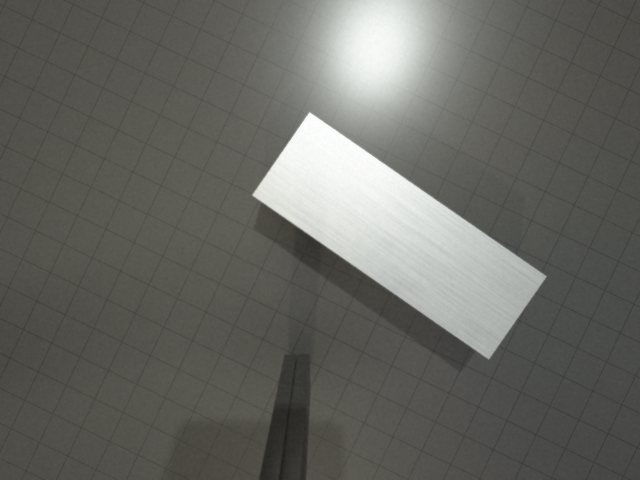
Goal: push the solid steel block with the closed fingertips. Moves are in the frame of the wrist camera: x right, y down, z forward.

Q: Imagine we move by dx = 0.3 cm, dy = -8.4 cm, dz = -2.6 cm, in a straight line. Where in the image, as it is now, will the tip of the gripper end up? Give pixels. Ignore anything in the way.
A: (302, 108)

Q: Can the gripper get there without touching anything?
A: Yes.

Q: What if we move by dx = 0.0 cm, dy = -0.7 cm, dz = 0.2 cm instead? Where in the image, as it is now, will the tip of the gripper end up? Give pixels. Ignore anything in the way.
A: (298, 349)
